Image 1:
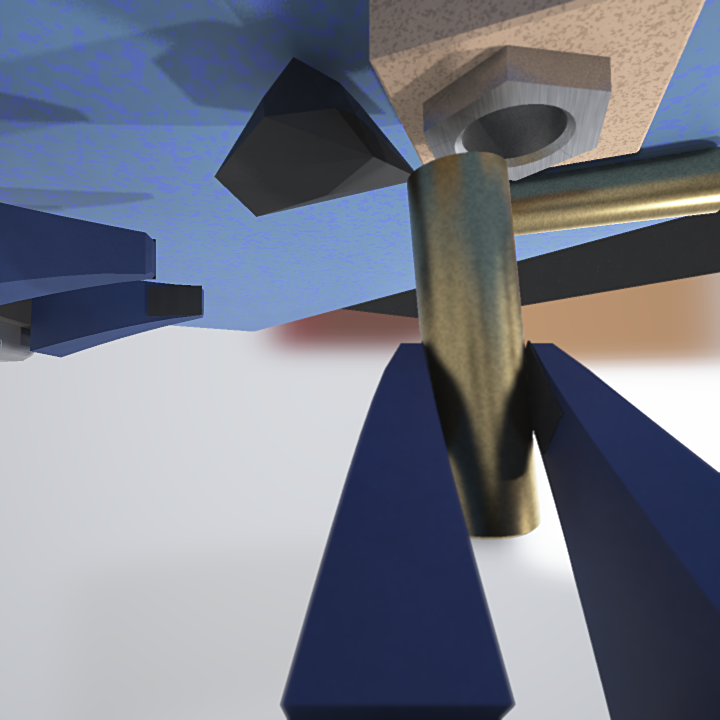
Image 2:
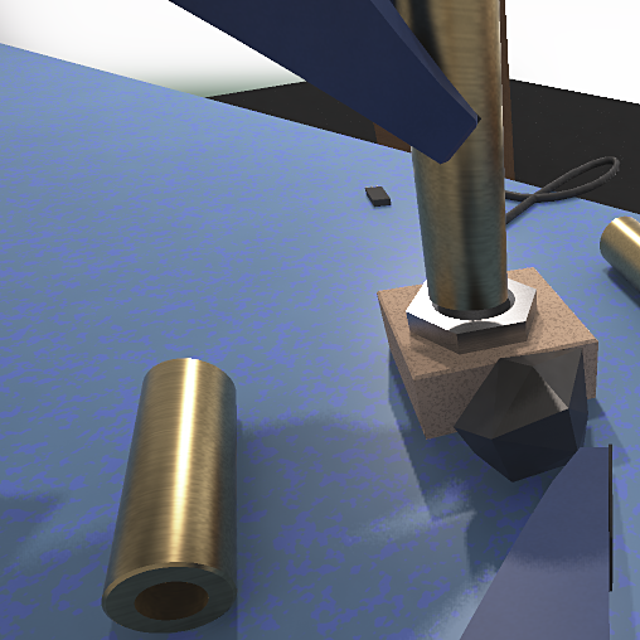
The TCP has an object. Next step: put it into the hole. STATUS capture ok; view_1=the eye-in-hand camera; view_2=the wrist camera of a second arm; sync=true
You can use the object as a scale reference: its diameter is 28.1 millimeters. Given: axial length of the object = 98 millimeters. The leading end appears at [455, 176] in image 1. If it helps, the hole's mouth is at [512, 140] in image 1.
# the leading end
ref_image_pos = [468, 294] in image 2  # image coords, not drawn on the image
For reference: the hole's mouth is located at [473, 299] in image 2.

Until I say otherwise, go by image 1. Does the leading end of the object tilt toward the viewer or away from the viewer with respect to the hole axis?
Toward

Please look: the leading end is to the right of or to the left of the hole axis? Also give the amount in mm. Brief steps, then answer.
Leading end at [455, 176], hole at [512, 140]
Gap along the axis ≈ 10.3 mm
Pushed straight in, it lands at [455, 141]
Its miss has a component of 57.9 px to the left
Scale that way ≈ 3.68 px/mm
Offset = 57.9 / 3.68 = 15.7 mm
Answer: Left, 15.7 mm

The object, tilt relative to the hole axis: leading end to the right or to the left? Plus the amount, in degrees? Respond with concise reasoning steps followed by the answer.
Leading end at [455, 176]
50 mm back along its center line: [471, 351]
If it were straight, that would be at [458, 351]
The difference has a component of 13.3 px to the right
At about 3.67 px/mm, that's 13.3 / 3.67 = 3.6 mm
Its rear end leans asin(3.6 / 50) = 4° that way, so its leading end points to the left
Answer: Left, 4°
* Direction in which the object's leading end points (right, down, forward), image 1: [-0.08, -1.00, 0.03]
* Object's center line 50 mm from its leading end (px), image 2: [457, 137]
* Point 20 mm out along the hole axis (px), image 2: [468, 249]
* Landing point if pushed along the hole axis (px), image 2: [471, 320]

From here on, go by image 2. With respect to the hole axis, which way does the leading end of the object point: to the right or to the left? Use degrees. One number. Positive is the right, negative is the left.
-2
